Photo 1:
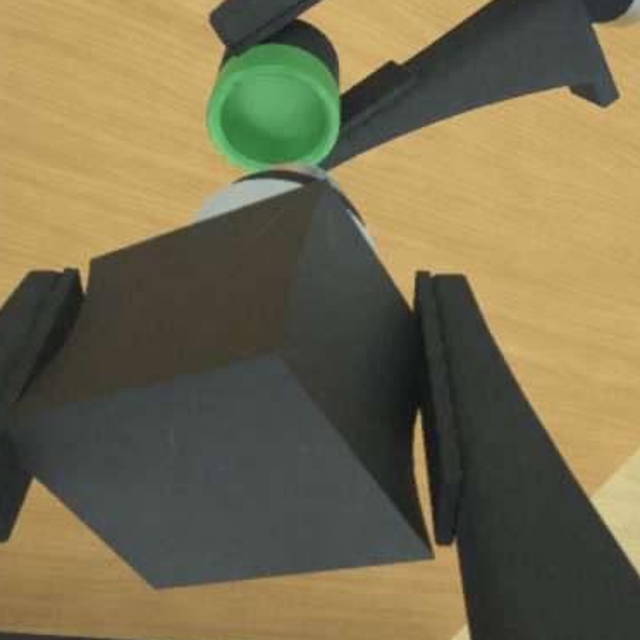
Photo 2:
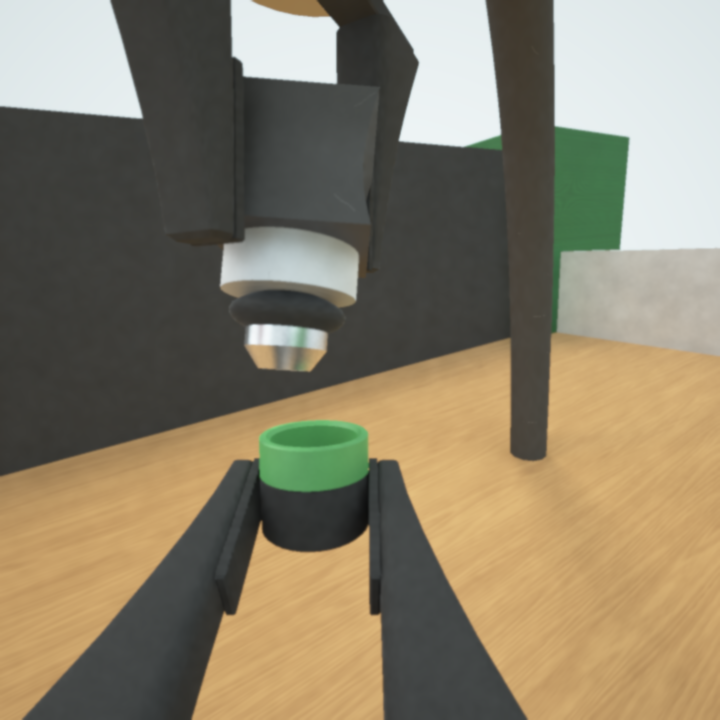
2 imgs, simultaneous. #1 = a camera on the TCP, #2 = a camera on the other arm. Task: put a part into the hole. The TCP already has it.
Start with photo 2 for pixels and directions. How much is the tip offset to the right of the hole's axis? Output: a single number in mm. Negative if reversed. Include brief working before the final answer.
Tip at (284, 369), hole at (314, 432)
Gap along the axis ≈ 16.8 mm
Pushed straight in, it lands at (286, 438)
Its miss has a component of 28.3 px to the left
Scale that way ≈ 4.08 px/mm
Offset = 28.3 / 4.08 = 6.9 mm
Answer: -6.9

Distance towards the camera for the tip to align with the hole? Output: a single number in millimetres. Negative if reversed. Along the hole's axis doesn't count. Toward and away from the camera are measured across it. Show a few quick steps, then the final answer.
Photo 2: tip at (284, 369), hole at (314, 432)
Photo 1: tip at (303, 189), hole at (272, 124)
Let g be the gap along the axis, d the offset away from photo 2's camera, and s the offset to the right in photo 2
s ≈ -6.9 mm
In photo 2 it looks 15.2 mm out along the axis: 0.96 g + 0.26 d + 0.01 s = 15.2
In photo 1 it looks 7.5 mm across the axis (right is positive): -0.68 d - 0.73 s = 7.5
Solving: g = 16.9 mm, d = -3.6 mm
Answer: -3.6

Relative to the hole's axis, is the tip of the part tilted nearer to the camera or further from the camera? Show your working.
If it were straight, the part would be seen about 83° from end-on
It's seen about 91° from end-on
Its back end leans 91 - 83 = 8° further from the camera, so its tip points nearer to the camera
Answer: Nearer

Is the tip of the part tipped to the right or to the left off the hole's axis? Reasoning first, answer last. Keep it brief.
Tip at (284, 369)
50 mm back along its center line: (299, 168)
If it were straight, that would be at (278, 154)
The difference has a component of 20.5 px to the right
At about 4.26 px/mm, that's 20.5 / 4.26 = 4.8 mm
Its back end leans asin(4.8 / 50) = 6° that way, so its tip points to the left
Answer: Left
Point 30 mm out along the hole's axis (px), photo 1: (257, 223)
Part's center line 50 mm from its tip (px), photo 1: (222, 437)
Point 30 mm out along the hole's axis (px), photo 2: (311, 314)
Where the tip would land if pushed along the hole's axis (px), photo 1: (307, 137)

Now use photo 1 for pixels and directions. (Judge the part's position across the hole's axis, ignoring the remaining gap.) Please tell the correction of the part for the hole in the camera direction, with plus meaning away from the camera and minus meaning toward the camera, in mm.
-2.5 mm
